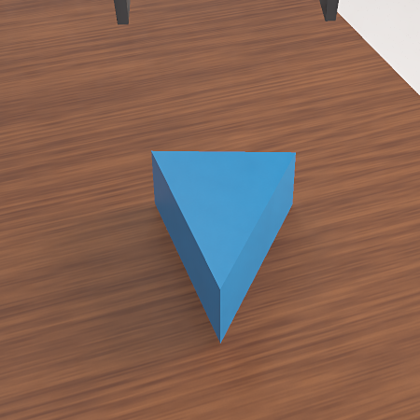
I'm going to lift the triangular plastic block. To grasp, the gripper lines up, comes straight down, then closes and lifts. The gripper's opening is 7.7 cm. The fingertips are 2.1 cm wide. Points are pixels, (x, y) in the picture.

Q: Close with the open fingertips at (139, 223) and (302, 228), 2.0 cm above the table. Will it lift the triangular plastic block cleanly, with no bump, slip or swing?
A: Yes.
